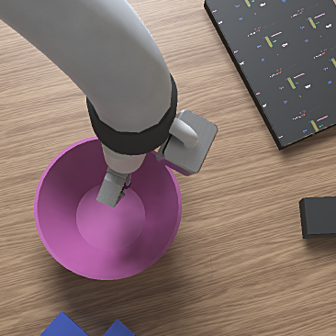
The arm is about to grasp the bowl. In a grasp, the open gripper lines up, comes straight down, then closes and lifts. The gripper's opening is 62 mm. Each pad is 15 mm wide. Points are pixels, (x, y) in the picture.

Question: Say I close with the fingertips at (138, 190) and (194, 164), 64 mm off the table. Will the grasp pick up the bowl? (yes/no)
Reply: no
